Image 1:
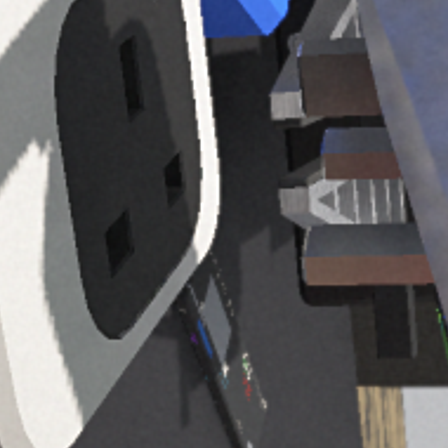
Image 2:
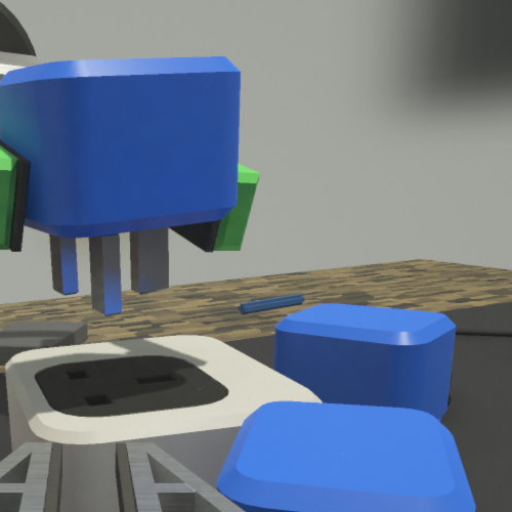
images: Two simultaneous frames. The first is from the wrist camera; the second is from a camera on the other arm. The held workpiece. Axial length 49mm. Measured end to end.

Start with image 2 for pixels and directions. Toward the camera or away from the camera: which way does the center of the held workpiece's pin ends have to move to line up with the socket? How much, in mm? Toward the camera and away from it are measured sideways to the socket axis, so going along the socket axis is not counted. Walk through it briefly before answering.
Image 2: leading end at [122, 295], socket at [125, 382]
Image 1: leading end at [307, 134], socket at [139, 136]
Let g be the gap along the axis, d the offset away from image 2's camera, and s the offset to the right in image 2
s ≈ -0.2 mm
In image 2 it looks 20.1 mm out along the axis: 0.96 g + 0.28 d = 20.1
In image 1 it looks 19.8 mm out along the axis: 0.94 g - 0.34 d - 0.02 s = 19.8
Solving: g = 21.0 mm, d = -0.2 mm
So: 0.2 mm away
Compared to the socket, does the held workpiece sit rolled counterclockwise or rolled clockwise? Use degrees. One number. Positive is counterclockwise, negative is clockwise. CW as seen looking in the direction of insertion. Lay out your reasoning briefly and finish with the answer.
Across its leading end, its midline runs from [77, 303] to [164, 288]
Matched to the socket, that would run from [73, 300] to [169, 290]
So it's rolled about 13° counterclockwise
So: +13
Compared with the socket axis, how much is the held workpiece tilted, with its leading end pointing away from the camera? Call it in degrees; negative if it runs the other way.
+5
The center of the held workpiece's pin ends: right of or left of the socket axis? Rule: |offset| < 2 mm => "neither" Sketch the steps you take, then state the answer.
Leading end at [122, 295], socket at [125, 382]
Gap along the axis ≈ 21.0 mm
Pushed straight in, it lands at [124, 382]
Its miss has a component of 0.9 px left
Scale that way ≈ 4.14 px/mm
Offset = 0.9 / 4.14 = 0.2 mm
So: neither
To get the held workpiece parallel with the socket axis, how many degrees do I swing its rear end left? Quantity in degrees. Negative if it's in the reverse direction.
0
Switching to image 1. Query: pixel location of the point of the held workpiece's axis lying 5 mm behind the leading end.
[349, 133]
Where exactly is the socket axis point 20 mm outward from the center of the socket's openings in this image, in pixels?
[298, 133]
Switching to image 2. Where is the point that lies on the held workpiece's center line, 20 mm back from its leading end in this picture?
[119, 207]
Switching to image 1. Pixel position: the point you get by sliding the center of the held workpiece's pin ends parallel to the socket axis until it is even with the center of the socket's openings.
[140, 138]
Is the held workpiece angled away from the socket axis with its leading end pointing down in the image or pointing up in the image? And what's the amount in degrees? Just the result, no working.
0 degrees
